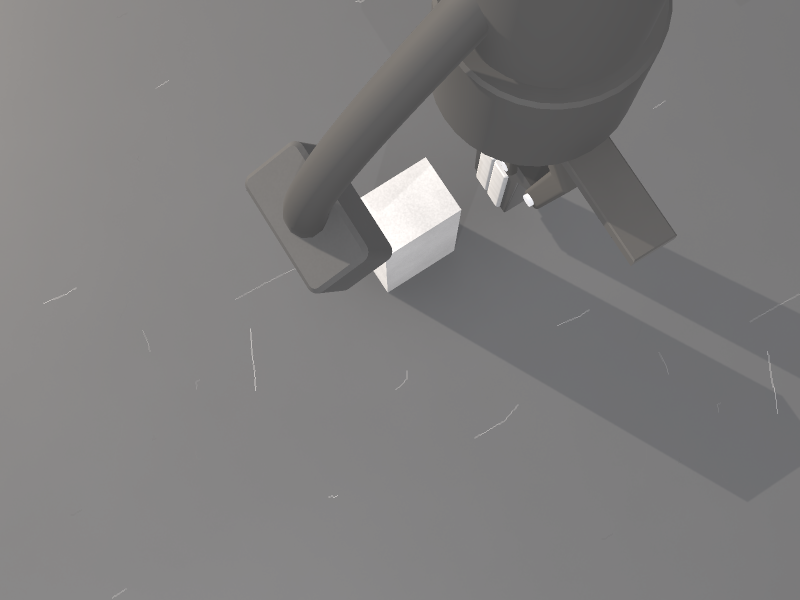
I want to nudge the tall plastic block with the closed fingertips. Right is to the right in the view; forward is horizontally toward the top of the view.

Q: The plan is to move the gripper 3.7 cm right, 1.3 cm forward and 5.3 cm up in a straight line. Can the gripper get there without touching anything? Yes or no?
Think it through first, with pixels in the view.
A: Path of the gripper's tip: (500, 182) to (616, 105)
Height above the table: 1.3 cm to 6.6 cm
Nothing is in the way.
Answer: Yes
